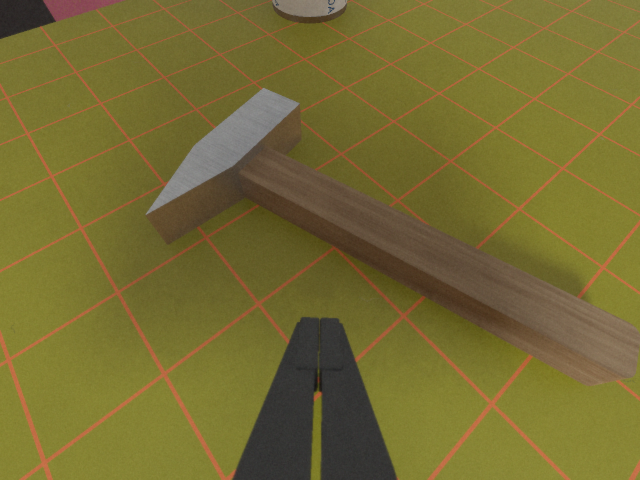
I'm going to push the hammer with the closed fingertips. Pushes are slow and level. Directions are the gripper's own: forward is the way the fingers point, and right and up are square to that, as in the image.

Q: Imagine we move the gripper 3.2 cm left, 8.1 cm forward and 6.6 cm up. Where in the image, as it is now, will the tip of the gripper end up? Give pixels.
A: (266, 139)

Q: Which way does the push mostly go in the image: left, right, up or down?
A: up

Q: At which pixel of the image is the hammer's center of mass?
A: (255, 163)

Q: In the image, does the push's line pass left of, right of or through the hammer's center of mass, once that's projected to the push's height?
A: Right of it

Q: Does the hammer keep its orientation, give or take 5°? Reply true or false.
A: false

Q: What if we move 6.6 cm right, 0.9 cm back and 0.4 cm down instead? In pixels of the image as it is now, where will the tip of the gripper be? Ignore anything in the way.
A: (500, 358)

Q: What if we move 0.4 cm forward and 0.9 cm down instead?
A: (319, 341)

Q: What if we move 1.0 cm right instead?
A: (345, 328)
